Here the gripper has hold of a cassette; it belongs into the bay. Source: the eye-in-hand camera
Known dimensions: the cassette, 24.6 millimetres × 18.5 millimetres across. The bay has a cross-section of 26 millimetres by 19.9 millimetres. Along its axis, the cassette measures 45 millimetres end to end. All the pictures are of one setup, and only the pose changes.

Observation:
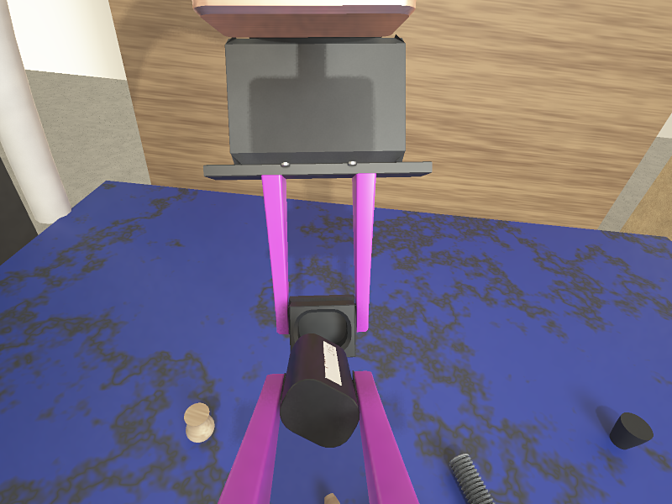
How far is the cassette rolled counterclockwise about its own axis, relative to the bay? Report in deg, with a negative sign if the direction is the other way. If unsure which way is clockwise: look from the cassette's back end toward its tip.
-31
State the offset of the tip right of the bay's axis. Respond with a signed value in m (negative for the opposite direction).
-0.0019
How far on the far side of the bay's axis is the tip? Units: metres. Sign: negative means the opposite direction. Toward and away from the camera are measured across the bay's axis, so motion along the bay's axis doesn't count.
0.0038
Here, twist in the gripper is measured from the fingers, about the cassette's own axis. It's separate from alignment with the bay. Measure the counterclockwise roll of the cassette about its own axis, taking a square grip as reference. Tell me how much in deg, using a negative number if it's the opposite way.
-31
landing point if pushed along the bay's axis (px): [318, 339]

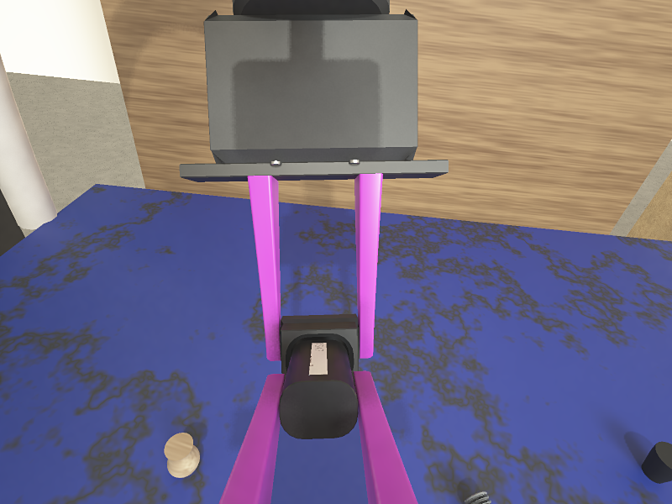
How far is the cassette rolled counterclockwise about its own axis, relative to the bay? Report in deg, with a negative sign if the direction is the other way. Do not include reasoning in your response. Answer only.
0
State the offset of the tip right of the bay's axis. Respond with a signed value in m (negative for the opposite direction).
0.0000
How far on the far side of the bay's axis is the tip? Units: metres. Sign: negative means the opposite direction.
0.0000
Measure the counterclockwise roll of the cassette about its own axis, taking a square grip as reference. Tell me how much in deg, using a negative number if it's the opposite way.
0
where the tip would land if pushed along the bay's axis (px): [319, 360]

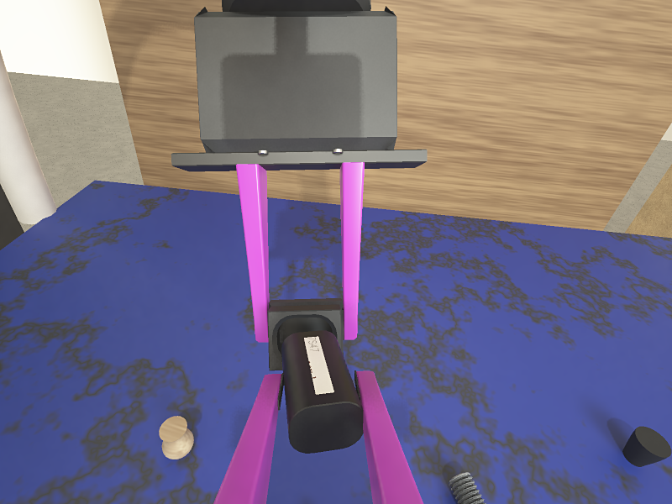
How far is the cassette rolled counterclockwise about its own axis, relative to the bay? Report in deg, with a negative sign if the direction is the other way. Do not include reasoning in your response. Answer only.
0
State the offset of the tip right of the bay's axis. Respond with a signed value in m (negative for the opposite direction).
0.0029
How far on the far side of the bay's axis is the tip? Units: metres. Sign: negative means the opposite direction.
0.0012
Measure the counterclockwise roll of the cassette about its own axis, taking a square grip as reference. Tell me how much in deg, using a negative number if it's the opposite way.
-1
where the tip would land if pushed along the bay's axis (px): [310, 343]

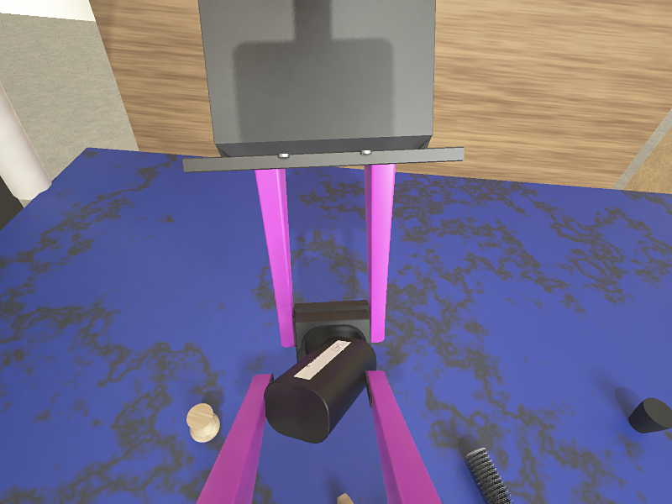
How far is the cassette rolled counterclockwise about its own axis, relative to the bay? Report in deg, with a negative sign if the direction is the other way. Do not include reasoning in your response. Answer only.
0
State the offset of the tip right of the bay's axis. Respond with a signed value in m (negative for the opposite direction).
0.0064
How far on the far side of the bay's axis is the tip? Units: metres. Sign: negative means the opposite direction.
0.0009
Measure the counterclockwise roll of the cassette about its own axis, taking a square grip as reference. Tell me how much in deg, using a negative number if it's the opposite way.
1
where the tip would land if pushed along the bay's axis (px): [348, 349]

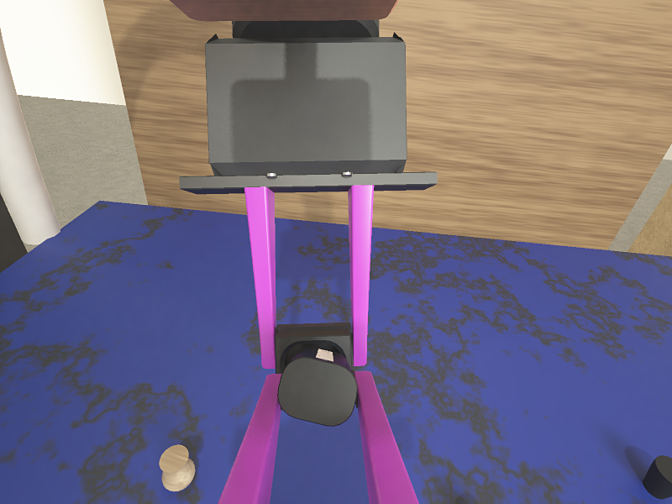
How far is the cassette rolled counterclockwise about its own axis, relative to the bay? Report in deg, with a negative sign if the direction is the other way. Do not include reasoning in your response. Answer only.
-15
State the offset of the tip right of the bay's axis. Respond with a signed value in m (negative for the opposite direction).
0.0032
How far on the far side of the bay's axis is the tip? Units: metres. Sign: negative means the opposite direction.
0.0004
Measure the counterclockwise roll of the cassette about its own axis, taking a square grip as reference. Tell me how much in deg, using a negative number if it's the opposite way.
-15
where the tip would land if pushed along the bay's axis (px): [320, 368]

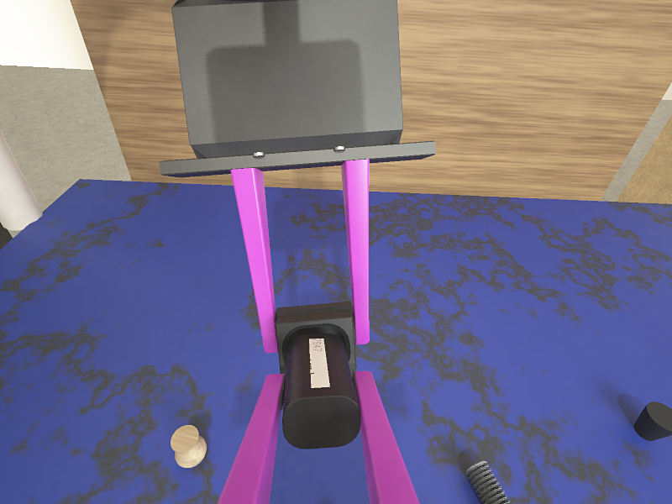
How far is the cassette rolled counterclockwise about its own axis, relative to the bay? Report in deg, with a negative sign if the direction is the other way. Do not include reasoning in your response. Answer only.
-3
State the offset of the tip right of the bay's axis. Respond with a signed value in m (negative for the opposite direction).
-0.0001
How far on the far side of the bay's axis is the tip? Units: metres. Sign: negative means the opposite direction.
0.0006
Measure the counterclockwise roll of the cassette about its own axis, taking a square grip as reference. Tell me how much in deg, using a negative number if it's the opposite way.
0
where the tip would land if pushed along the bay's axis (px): [316, 352]

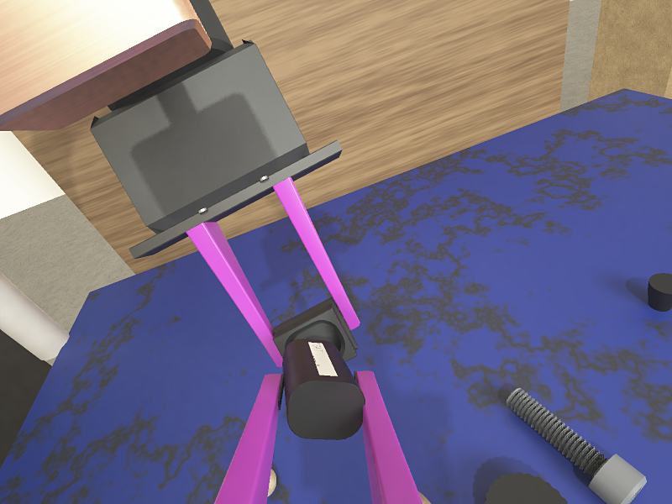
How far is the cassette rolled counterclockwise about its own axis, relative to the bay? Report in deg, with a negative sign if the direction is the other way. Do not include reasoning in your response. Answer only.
-35
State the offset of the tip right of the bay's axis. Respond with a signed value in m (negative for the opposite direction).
-0.0013
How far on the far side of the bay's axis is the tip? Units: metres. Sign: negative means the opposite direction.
-0.0016
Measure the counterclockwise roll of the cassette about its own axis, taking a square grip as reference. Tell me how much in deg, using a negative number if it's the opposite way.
-9
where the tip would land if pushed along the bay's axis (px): [312, 344]

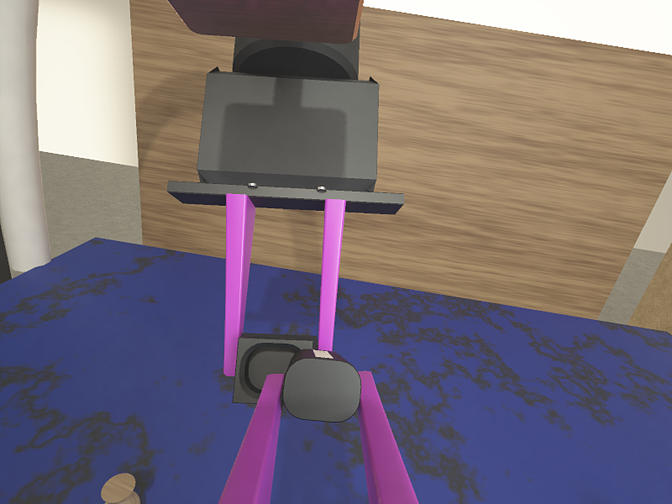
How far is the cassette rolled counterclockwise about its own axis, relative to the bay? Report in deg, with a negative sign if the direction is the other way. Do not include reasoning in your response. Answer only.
-4
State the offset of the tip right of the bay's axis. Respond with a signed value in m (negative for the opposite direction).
0.0190
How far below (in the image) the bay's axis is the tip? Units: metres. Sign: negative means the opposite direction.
0.0002
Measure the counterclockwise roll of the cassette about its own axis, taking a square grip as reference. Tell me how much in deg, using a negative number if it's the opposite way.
-7
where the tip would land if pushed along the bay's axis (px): [317, 371]
